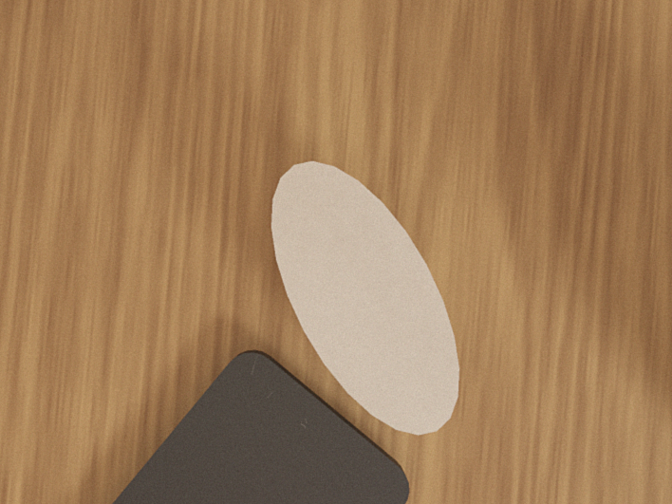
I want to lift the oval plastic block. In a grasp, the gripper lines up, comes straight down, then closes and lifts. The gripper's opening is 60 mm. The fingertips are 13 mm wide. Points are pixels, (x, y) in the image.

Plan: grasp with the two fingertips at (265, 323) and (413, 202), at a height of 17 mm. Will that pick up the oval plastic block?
Yes
